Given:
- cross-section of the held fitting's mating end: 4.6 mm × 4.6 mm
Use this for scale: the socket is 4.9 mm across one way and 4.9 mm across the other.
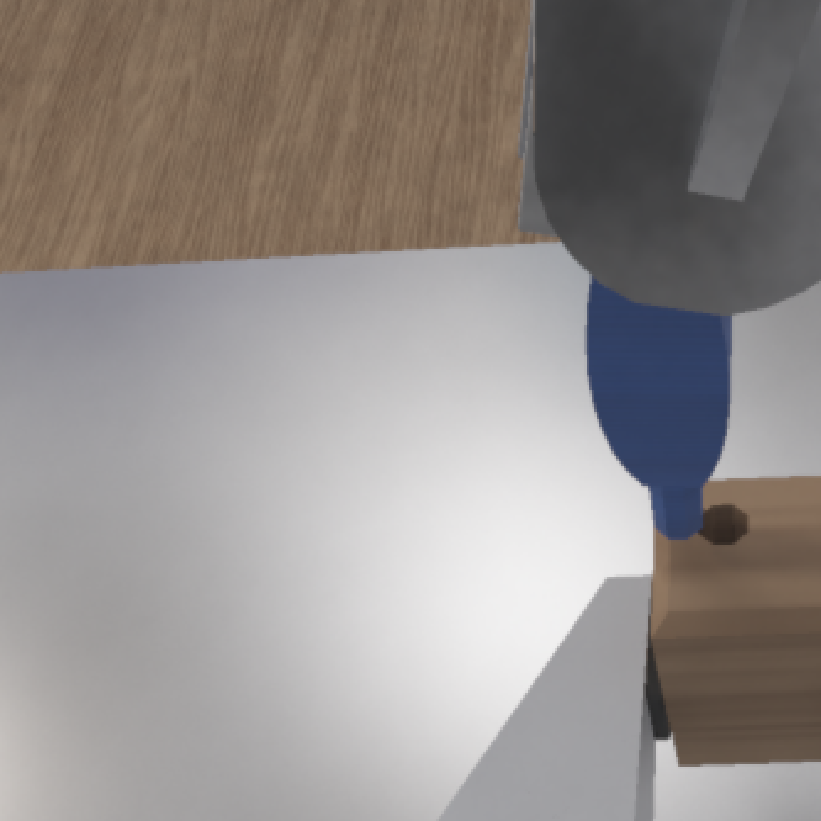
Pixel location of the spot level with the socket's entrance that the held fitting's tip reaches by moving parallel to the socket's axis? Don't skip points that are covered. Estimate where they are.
(681, 543)
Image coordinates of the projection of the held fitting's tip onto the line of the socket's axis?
(721, 503)
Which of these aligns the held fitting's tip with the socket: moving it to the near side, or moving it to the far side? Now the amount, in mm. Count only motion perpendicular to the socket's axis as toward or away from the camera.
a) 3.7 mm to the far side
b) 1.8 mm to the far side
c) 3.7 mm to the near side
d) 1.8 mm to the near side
b
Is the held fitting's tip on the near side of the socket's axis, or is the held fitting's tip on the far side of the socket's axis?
Near side
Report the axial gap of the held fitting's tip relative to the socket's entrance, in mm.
3.4
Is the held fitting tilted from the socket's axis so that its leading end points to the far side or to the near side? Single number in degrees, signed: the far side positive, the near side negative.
1.0
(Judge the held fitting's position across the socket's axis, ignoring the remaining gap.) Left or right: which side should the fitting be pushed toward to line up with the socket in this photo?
right
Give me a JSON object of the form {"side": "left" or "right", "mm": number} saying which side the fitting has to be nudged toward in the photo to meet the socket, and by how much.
{"side": "right", "mm": 4.2}
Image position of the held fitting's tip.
(678, 522)
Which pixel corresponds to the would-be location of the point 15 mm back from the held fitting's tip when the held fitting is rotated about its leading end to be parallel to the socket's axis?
(663, 411)
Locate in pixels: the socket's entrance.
(723, 524)
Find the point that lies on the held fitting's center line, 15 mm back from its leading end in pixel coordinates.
(669, 413)
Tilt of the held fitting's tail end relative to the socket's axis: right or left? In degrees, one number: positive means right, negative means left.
1.7
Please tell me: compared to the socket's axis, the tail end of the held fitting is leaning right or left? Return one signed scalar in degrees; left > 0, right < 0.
-1.7
